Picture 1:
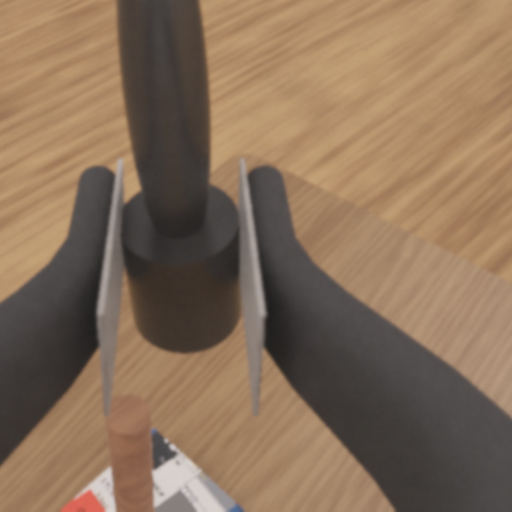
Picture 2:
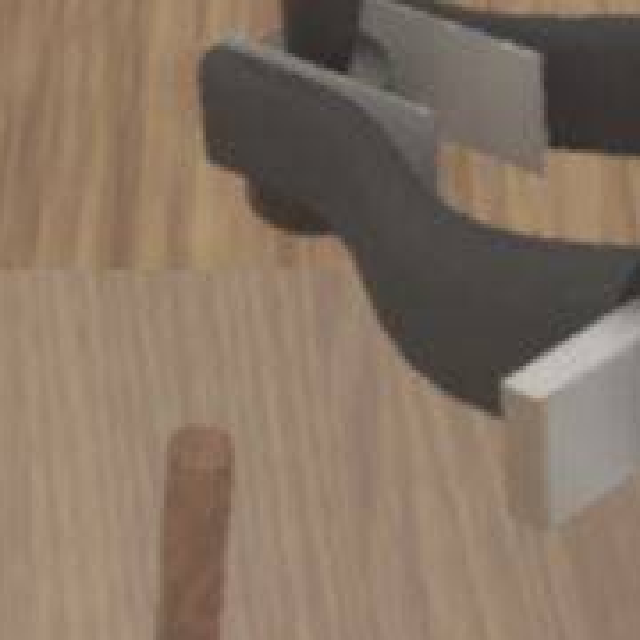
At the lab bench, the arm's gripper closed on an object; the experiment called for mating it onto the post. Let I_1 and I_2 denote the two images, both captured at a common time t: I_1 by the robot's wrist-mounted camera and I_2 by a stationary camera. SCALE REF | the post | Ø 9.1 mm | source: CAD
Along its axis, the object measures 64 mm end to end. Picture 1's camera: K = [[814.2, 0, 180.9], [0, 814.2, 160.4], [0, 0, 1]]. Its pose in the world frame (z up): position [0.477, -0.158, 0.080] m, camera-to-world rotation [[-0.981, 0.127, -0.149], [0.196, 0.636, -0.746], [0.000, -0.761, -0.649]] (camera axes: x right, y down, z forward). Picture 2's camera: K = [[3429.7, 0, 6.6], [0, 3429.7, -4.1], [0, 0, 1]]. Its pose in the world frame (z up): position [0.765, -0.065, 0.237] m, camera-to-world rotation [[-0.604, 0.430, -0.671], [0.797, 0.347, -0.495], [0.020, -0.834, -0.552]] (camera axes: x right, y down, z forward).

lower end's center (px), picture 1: [187, 309]
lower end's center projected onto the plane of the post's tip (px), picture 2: [294, 433]
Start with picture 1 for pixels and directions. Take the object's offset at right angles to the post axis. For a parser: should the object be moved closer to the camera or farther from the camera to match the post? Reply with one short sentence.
It should be moved farther from the camera.
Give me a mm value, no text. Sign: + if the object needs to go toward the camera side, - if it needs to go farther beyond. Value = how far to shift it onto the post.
-6.7
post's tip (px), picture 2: [200, 447]
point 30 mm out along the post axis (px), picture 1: [120, 318]
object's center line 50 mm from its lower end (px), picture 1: [162, 48]
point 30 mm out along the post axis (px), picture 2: [212, 269]
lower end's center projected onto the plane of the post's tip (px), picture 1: [186, 441]
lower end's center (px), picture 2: [315, 193]
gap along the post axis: 39.9 mm
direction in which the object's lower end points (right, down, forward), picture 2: [0.03, 0.81, 0.59]
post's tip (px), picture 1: [127, 414]
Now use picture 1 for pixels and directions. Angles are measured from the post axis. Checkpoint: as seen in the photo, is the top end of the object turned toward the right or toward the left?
left
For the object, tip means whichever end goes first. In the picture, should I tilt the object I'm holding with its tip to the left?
Yes
